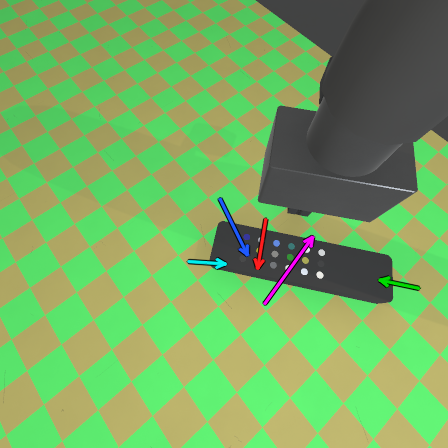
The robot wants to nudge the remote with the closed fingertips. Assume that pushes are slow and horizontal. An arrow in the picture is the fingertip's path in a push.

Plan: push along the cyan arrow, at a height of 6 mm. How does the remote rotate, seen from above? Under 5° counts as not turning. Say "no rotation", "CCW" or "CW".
no rotation
